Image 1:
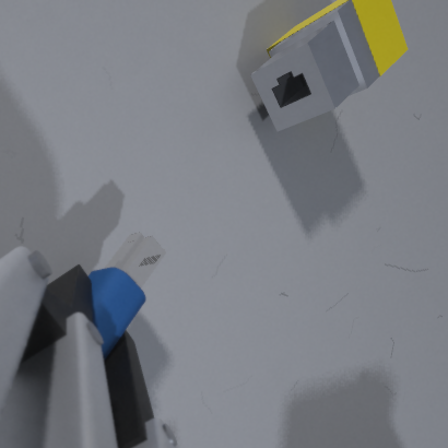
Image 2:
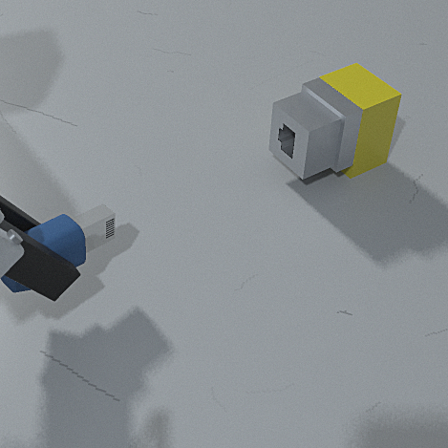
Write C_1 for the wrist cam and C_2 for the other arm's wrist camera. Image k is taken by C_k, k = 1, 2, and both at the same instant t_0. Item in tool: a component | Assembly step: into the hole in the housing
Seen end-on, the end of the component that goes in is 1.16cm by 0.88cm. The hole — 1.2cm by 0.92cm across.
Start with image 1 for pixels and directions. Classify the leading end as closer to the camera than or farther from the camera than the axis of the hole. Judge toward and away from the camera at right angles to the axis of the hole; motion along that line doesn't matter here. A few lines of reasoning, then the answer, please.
Image 1: leading end at (146, 246), hole at (291, 91)
Image 2: leading end at (109, 220), hole at (288, 141)
Let g be the gap along the axis, d the offset away from image 1's camera, and s the offset downward in image 1
s ≈ 5.7 mm
In image 1 it looks 50.1 mm out along the axis: 0.61 g + 0.79 d - 0.02 s = 50.1
In image 2 it looks 2.1 mm across the axis (down is positive): 0.88 d + 0.47 s = 2.1
Solving: g = 83.2 mm, d = -0.7 mm
So: closer

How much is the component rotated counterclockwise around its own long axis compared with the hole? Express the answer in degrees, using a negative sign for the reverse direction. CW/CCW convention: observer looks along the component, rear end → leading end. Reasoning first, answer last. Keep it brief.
Across its leading end, its midline runs from (137, 235) to (156, 257)
Matched to the hole, that would run from (137, 235) to (156, 257)
So it's rolled about 0°
So: 0

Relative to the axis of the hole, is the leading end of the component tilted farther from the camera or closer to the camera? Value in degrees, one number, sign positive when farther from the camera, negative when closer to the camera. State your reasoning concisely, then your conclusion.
Leading end at (146, 246)
20 mm back along its center line: (108, 298)
If it were straight, that would be at (99, 290)
The difference has a component of 0.7 px closer to the camera
At about 1.43 px/mm, that's 0.7 / 1.43 = 0.5 mm
Its rear end leans asin(0.5 / 20) = 1° that way, so its leading end points farther from the camera
So: 1

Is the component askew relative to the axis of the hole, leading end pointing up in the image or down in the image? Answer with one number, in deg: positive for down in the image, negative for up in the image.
-10
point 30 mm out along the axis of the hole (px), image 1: (240, 136)
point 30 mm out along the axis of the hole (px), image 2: (225, 166)
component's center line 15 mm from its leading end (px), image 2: (74, 238)
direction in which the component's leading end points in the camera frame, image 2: [0.74, -0.42, 0.53]
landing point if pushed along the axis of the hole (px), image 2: (296, 143)
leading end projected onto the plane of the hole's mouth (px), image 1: (303, 102)
